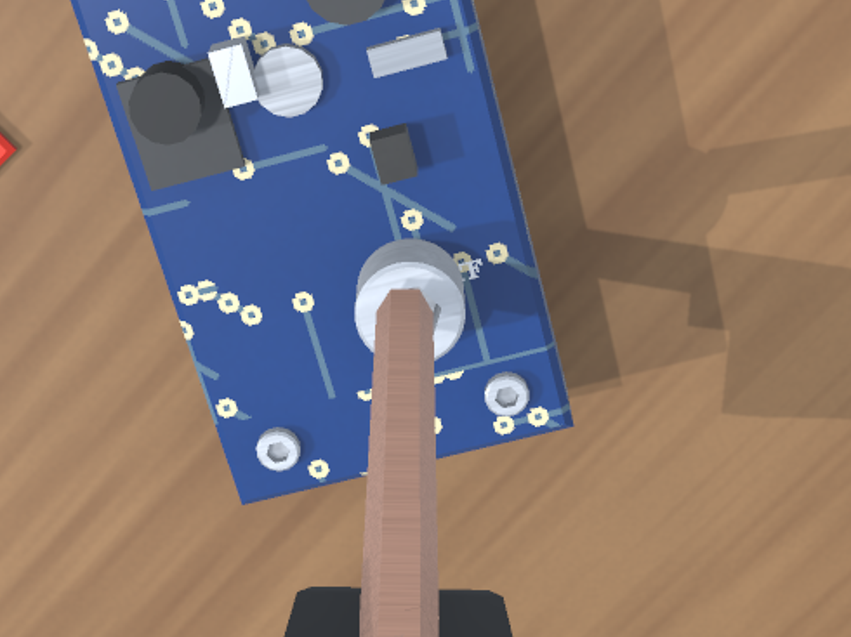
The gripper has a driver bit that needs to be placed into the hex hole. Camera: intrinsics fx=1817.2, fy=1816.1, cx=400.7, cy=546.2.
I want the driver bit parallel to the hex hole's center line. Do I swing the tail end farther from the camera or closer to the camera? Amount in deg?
2° closer
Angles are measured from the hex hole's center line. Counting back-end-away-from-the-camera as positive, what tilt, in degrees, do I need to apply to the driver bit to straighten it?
-2 degrees
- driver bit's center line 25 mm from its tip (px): (402, 432)
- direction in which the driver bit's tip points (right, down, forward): [0.01, -0.49, 0.87]
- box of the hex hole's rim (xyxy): [379, 287, 440, 344]
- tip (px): (404, 310)
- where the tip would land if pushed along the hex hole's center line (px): (404, 300)
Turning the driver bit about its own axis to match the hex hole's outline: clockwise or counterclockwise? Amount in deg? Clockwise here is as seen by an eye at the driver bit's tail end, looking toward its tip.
16° counterclockwise
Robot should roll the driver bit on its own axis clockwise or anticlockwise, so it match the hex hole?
anticlockwise
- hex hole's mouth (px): (410, 316)
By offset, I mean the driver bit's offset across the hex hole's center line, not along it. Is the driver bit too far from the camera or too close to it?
Too close to the camera, by 2 mm.
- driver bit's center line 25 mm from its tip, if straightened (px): (402, 424)
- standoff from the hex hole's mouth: 3 mm
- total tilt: 2°
